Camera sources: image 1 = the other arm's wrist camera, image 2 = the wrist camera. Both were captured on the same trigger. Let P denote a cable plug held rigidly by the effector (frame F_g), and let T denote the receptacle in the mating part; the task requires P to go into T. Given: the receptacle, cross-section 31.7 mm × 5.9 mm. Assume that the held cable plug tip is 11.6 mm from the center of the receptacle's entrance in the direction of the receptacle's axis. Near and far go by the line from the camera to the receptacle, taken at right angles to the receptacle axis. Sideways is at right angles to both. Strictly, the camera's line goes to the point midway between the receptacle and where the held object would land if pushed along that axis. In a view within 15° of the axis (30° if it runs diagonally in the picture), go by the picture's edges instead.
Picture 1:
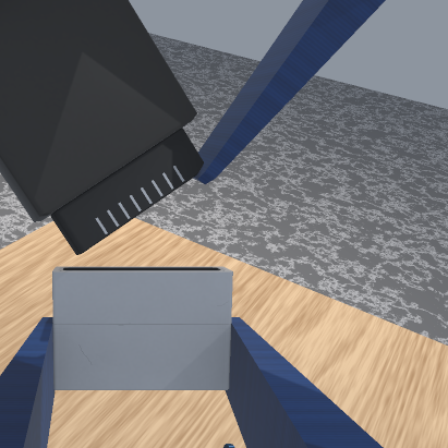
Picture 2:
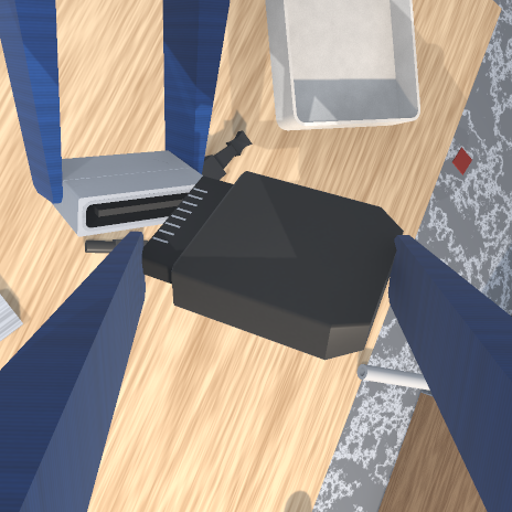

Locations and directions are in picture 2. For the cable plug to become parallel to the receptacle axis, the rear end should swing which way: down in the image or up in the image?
Down
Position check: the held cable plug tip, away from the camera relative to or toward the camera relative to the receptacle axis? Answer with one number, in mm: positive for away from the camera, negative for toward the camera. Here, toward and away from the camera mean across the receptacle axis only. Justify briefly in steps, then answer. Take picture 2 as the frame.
Picture 2: leading end at [173, 220], receptacle at [149, 208]
Picture 1: leading end at [142, 211], receptacle at [141, 269]
Let g be the gap along the axis, d the offset away from picture 2's camera, and s the offset downward in picture 2
s ≈ -1.6 mm
In picture 2 it looks 5.8 mm out along the axis: 0.6 g + 0.8 d + 0.01 s = 5.8
In picture 1 it looks 11.3 mm out along the axis: 0.99 g + 0.07 d + 0.08 s = 11.3
Solving: g = 11.6 mm, d = -1.5 mm
=> -1.5
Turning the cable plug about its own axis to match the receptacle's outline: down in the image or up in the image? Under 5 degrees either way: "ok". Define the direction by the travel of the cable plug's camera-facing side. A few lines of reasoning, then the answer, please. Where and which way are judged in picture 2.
Across its leading end, its midline runs from [172, 211] to [173, 230]
Matched to the receptacle, that would run from [174, 209] to [171, 231]
So it's rolled about 17° down in the image
=> Up
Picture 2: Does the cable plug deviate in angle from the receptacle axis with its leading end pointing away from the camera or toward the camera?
Toward
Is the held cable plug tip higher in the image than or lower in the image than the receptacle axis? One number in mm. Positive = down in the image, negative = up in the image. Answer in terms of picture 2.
-1.6
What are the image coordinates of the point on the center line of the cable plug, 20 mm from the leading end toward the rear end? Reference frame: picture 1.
[86, 123]
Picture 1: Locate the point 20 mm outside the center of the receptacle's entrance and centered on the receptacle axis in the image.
[142, 168]
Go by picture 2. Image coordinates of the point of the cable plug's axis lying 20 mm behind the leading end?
[255, 246]
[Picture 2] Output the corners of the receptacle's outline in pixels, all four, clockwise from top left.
[86, 205], [206, 190], [204, 211], [85, 228]
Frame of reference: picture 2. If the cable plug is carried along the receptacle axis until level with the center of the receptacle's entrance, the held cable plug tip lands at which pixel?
[149, 200]
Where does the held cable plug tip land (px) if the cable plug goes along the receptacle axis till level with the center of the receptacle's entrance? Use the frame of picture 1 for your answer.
[142, 270]
